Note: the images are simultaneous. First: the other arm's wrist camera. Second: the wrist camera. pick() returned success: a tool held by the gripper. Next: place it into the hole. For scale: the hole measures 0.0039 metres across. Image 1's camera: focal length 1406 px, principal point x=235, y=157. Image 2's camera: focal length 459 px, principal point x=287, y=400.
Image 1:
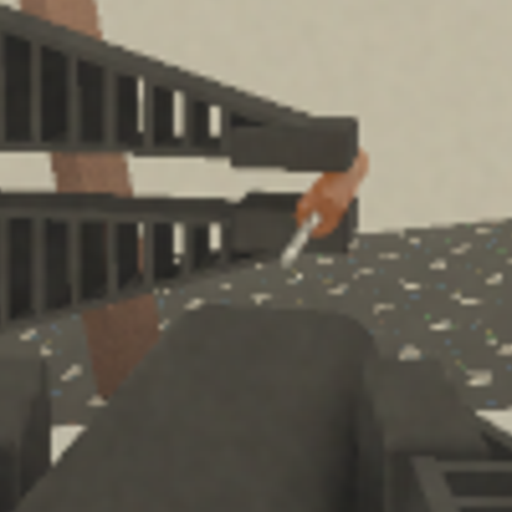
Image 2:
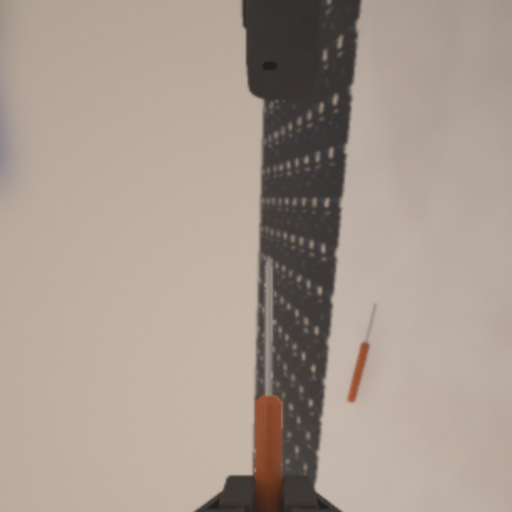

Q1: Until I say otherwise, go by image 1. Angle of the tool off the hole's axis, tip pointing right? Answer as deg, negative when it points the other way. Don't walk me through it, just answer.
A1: 0

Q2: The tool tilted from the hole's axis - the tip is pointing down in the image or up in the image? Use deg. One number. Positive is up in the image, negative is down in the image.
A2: 0

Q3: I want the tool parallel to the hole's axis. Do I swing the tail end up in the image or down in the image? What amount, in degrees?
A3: 0 deg

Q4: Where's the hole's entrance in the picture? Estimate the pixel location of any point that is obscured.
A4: x=231, y=354

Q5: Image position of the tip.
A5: x=283, y=264

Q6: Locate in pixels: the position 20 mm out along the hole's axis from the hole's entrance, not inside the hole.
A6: x=260, y=308

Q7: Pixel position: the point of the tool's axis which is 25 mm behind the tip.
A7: x=307, y=229

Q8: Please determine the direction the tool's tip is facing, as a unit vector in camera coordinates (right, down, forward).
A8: [-0.18, 0.15, -0.97]

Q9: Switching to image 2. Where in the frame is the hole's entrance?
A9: x=269, y=66

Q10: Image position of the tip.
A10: x=268, y=255

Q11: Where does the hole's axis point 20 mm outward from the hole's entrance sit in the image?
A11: x=269, y=153

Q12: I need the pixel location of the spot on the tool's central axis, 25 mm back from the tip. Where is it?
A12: x=268, y=353

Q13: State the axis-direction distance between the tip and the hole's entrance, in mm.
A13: 44.6

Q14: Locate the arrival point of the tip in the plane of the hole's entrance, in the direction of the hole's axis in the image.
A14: x=269, y=64

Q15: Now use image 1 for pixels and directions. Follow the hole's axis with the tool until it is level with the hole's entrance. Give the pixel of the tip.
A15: x=224, y=354
